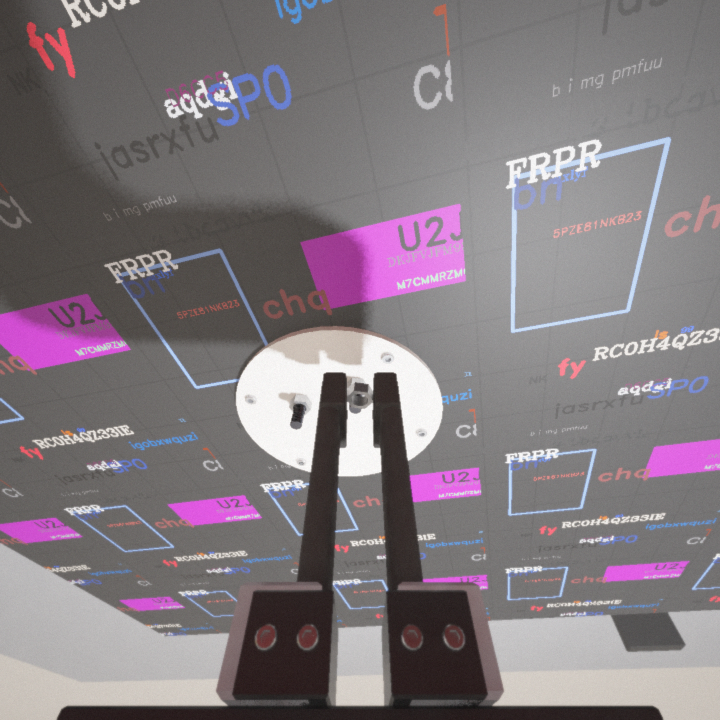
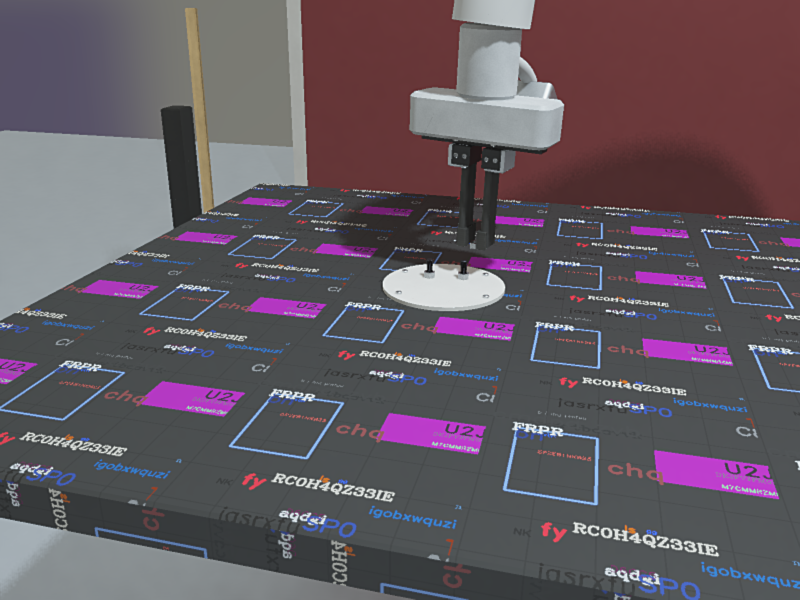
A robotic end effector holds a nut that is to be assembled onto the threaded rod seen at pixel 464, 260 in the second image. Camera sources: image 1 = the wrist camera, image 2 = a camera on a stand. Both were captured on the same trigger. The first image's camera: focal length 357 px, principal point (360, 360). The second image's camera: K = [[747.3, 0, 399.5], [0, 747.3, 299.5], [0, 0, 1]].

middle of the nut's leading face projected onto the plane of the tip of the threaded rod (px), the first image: (361, 378)
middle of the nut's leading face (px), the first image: (360, 390)

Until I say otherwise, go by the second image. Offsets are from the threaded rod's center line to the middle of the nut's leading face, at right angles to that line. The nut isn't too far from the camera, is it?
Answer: Yes, it is.

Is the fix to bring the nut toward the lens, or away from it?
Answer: Toward the lens, 16.4 mm.
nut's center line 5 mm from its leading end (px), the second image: (475, 241)
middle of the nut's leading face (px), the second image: (475, 247)
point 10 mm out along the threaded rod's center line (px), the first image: (354, 426)
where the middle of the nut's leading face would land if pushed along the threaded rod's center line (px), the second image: (474, 255)
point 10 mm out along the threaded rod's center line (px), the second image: (464, 250)
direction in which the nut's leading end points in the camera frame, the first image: [0.08, -0.65, 0.75]
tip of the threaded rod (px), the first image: (355, 409)

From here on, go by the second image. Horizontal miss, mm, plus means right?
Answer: 9.6 mm

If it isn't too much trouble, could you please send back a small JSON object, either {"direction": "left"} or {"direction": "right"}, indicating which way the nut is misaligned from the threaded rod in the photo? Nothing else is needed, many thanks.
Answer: {"direction": "right"}

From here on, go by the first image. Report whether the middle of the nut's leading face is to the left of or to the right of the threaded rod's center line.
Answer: right

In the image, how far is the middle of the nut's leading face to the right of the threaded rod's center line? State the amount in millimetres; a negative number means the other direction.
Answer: 1.8
